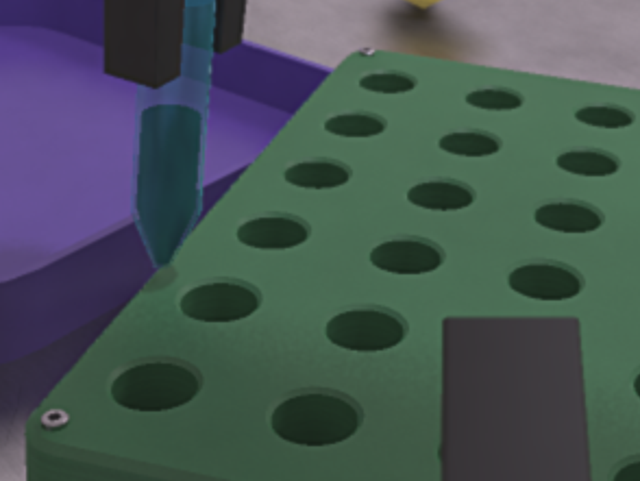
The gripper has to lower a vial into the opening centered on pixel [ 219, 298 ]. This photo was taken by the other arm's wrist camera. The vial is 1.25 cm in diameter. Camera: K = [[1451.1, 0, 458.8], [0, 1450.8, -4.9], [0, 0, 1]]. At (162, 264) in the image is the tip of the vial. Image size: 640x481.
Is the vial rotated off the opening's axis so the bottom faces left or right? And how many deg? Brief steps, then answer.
Bottom at (162, 264)
30 mm back along its center line: (171, 115)
If it were straight, that would be at (162, 114)
The difference has a component of 9.2 px right
At about 5.78 px/mm, that's 9.2 / 5.78 = 1.6 mm
Its top leans asin(1.6 / 30) = 3° that way, so its bottom points left
Final answer: left, 3°
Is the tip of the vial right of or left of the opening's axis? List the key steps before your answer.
Bottom at (162, 264), opening at (219, 298)
Gap along the axis ≈ 2.3 mm
Pushed straight in, it lands at (162, 275)
Its miss has a component of 57.1 px left
Scale that way ≈ 5.6 px/mm
Offset = 57.1 / 5.6 = 10.2 mm
Final answer: left
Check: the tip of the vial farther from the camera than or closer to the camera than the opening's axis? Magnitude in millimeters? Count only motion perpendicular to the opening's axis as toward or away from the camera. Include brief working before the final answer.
Bottom at (162, 264), opening at (219, 298)
Gap along the axis ≈ 2.3 mm
Pushed straight in, it lands at (162, 275)
Its miss has a component of 24.6 px farther from the camera
Scale that way ≈ 2.86 px/mm
Offset = 24.6 / 2.86 = 8.6 mm
Final answer: farther, 8.6 mm
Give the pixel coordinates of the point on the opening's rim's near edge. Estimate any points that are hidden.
(219, 319)
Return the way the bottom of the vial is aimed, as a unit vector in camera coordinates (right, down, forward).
[-0.12, 0.94, 0.32]
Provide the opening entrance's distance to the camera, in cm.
26.9 cm
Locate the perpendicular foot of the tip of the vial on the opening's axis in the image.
(219, 287)
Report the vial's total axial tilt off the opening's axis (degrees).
3°
